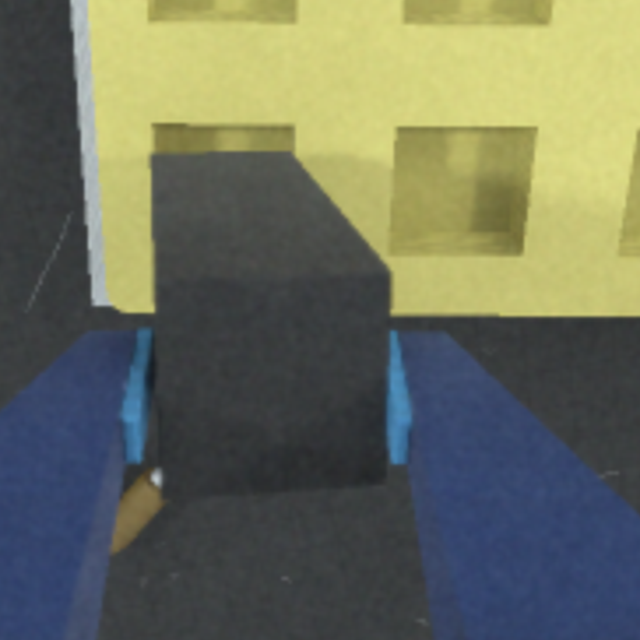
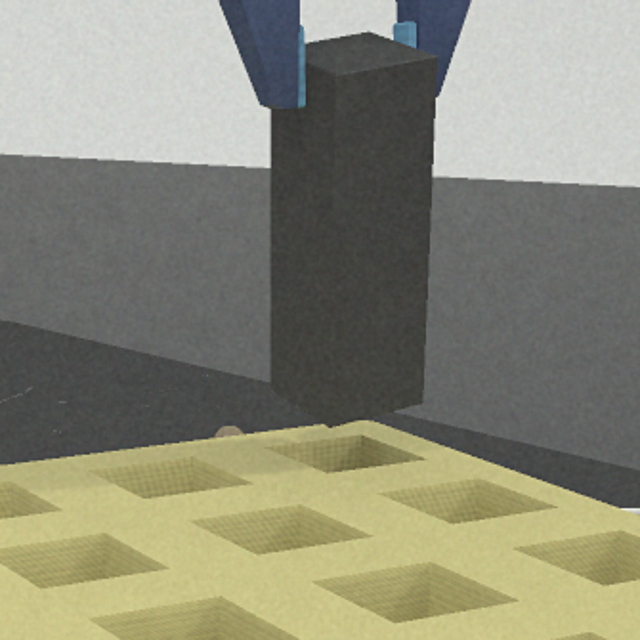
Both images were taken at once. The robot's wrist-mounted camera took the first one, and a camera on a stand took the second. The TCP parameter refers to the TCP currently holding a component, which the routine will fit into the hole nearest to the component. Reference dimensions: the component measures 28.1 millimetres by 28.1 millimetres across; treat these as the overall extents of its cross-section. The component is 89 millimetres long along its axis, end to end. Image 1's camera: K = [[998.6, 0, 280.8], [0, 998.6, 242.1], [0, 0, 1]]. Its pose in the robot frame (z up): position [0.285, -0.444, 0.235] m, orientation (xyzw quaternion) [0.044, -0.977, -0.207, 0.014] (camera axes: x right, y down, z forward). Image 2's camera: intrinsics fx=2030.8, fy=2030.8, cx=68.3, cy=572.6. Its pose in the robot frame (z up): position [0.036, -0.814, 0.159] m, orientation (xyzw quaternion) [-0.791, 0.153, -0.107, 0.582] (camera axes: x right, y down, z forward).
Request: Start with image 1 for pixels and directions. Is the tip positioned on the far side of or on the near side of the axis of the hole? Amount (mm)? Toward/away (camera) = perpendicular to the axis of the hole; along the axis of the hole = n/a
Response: 0.5 mm to the far side
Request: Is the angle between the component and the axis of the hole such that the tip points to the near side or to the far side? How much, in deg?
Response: 10.1° to the far side
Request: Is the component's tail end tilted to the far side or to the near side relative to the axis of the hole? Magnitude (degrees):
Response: 10.1° to the near side
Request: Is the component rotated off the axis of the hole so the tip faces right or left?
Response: Left
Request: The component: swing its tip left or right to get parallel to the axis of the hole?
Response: Right
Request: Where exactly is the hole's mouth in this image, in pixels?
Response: (224, 191)
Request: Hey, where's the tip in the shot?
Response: (221, 219)
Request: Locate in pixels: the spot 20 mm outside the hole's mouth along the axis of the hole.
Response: (219, 227)
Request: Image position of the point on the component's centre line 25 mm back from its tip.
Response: (231, 251)
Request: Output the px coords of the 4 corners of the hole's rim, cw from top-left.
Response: (151, 123), (295, 124), (292, 255), (157, 253)
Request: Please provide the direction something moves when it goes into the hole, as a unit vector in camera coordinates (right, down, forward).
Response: [-0.01, -0.41, 0.91]
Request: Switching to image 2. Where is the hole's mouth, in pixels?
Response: (344, 453)
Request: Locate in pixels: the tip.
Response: (345, 397)
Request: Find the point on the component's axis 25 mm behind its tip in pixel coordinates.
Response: (347, 305)
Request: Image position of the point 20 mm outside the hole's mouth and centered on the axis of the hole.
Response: (347, 377)
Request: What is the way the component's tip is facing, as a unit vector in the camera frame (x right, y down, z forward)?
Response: [0.05, 0.88, 0.48]
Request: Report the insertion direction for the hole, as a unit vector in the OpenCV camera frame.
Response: [0.01, 0.95, 0.30]
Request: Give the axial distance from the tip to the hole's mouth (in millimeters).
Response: 14.6
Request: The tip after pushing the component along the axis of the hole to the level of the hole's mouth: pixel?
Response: (343, 452)
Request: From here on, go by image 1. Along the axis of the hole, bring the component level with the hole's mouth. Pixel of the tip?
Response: (224, 193)
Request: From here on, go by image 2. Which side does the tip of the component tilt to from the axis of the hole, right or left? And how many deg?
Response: 0.6° right
